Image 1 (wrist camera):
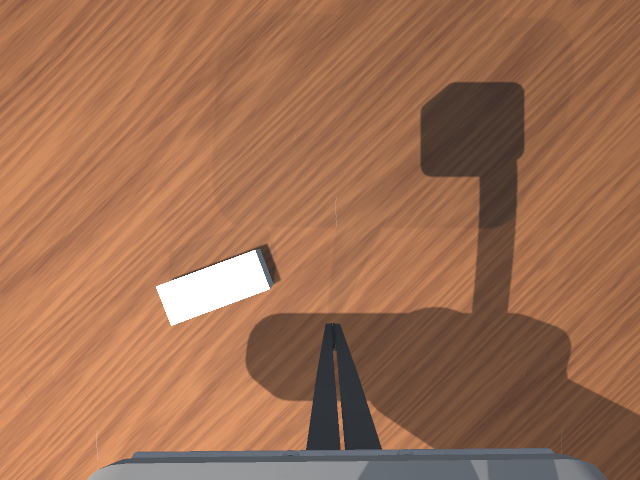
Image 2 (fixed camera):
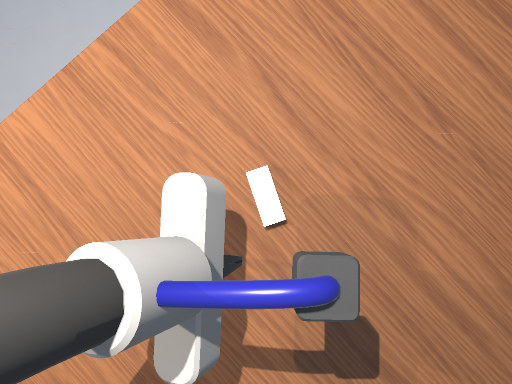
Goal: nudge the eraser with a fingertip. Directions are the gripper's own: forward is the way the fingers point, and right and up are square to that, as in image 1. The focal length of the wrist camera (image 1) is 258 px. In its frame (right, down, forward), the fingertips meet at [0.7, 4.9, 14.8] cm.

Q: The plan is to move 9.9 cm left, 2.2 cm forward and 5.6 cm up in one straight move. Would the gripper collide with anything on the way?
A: Yes.

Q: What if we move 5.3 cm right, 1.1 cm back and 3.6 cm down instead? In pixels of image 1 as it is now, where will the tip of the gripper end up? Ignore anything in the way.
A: [421, 386]

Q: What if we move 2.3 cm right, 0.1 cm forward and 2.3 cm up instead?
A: [375, 290]
